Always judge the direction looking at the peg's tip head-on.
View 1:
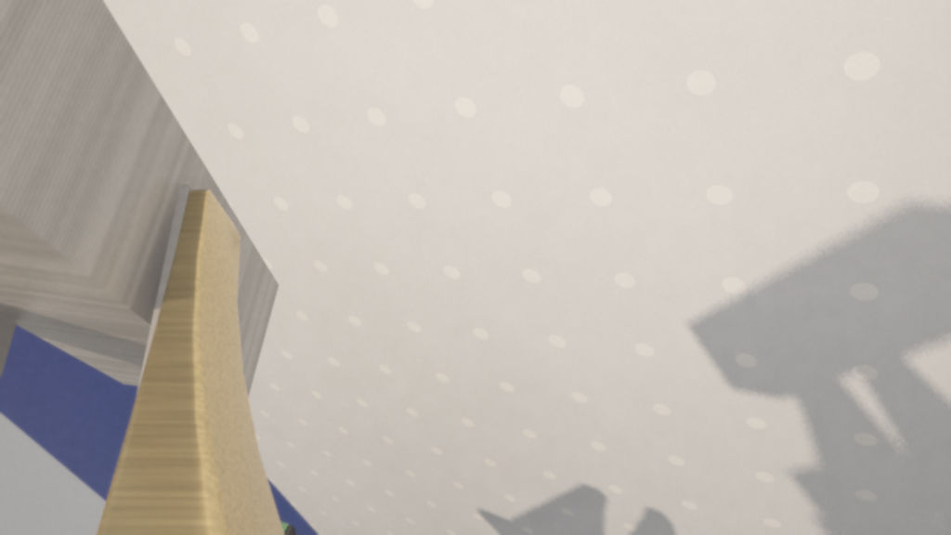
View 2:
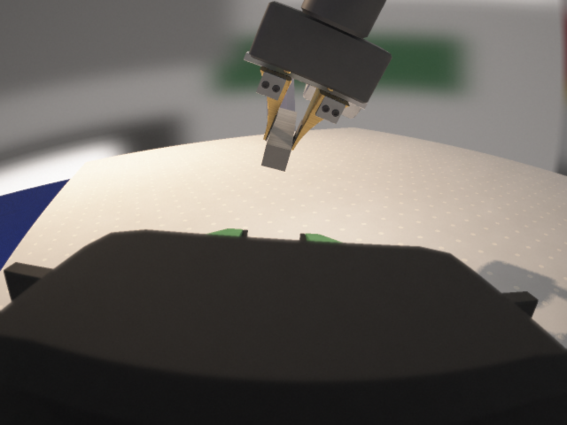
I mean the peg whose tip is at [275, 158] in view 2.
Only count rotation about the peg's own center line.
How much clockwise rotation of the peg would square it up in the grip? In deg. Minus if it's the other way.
8
